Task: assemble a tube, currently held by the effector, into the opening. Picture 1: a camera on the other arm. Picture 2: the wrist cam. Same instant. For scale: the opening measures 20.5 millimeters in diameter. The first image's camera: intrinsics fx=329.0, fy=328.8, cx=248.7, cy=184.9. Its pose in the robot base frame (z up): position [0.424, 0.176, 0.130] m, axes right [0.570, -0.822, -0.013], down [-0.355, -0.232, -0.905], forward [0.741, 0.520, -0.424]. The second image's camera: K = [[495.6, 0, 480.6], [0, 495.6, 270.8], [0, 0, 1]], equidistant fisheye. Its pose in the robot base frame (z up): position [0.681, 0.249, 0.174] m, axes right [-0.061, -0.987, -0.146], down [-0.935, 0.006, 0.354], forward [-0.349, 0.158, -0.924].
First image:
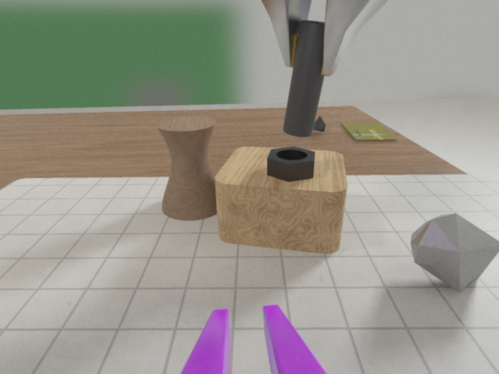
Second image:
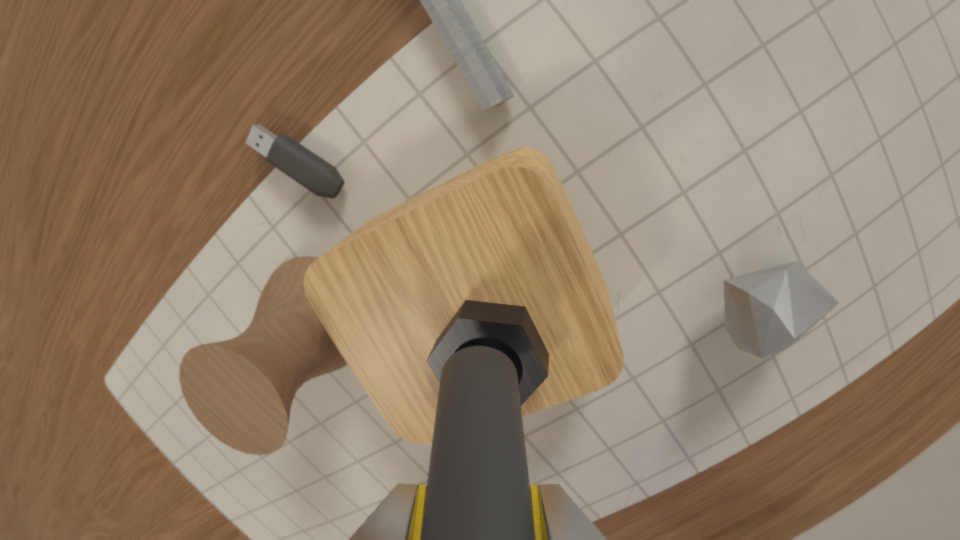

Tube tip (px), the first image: (297, 131)
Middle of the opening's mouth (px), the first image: (291, 154)
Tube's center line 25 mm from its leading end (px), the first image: (304, 93)
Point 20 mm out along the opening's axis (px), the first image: (293, 124)
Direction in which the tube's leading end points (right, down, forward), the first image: [-0.10, 0.86, 0.50]
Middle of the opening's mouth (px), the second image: (486, 369)
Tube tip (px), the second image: (478, 379)
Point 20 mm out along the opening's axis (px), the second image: (475, 411)
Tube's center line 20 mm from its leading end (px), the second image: (478, 429)
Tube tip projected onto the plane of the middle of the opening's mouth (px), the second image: (486, 351)
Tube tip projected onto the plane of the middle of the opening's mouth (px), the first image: (296, 152)
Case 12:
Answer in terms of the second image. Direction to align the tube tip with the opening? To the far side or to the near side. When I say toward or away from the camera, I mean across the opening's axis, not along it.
Far side
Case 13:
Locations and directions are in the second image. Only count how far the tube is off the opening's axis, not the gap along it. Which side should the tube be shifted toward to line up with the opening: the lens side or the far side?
the far side
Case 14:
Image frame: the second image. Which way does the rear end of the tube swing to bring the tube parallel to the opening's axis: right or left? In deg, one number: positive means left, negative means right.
8
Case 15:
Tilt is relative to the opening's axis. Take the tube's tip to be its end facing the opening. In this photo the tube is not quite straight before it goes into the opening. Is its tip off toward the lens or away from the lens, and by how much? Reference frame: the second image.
Away from the lens, 2°
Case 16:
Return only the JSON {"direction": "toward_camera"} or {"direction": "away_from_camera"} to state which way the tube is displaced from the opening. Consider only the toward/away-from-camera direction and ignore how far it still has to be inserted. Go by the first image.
{"direction": "away_from_camera"}
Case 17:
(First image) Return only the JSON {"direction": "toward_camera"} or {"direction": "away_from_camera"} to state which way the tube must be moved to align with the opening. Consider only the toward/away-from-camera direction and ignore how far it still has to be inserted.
{"direction": "toward_camera"}
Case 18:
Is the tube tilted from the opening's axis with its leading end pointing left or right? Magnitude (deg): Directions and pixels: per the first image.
7° left
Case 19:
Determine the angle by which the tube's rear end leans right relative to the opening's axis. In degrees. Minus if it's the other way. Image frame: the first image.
7
